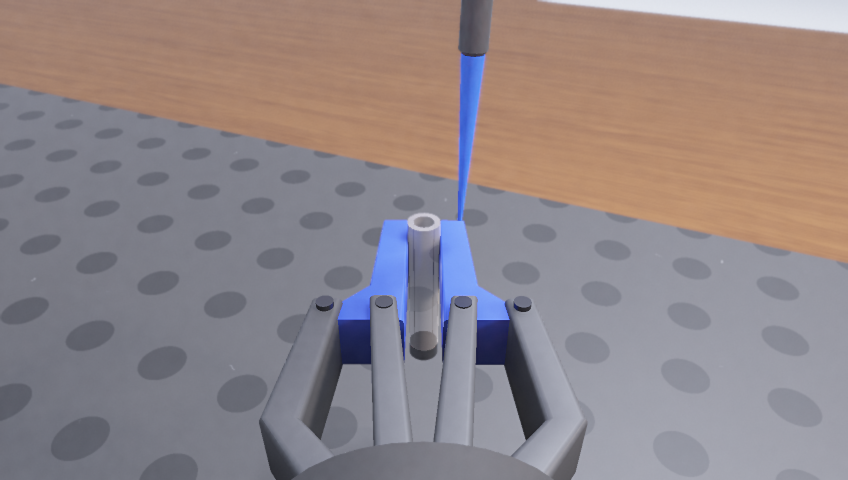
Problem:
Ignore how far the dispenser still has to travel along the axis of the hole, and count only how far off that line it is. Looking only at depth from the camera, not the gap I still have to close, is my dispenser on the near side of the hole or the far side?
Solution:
It's on the near side.
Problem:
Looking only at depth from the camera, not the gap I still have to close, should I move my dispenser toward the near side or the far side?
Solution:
Toward the far side.
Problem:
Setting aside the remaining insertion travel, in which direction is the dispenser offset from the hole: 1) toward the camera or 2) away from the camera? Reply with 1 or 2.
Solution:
1
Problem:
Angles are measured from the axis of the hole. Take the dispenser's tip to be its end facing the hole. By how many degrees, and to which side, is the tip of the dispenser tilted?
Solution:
2° to the left
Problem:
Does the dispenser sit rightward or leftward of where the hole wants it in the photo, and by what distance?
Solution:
Rightward, 11 mm
